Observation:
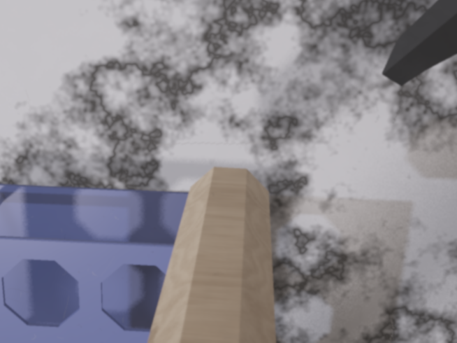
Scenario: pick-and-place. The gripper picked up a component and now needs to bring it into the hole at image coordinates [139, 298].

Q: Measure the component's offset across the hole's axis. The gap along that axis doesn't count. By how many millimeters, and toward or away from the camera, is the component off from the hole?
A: 48 mm toward the camera.

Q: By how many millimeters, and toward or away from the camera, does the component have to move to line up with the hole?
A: 48 mm away from the camera.

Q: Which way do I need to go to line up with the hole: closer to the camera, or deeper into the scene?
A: Deeper into the scene.

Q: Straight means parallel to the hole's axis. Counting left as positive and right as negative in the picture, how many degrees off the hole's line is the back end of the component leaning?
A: 3°

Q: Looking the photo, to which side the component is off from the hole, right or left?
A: Right
